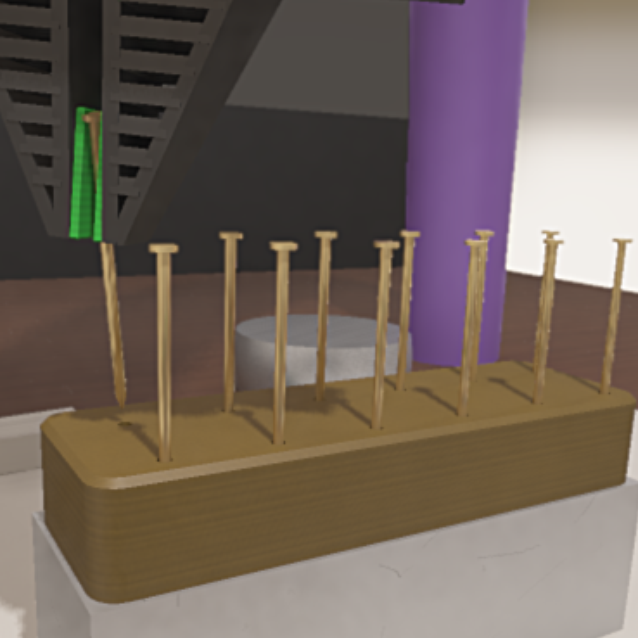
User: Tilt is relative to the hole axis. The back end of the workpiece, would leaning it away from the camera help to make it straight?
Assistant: Yes

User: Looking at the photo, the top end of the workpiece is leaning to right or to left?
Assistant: left

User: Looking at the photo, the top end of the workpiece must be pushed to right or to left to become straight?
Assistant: right
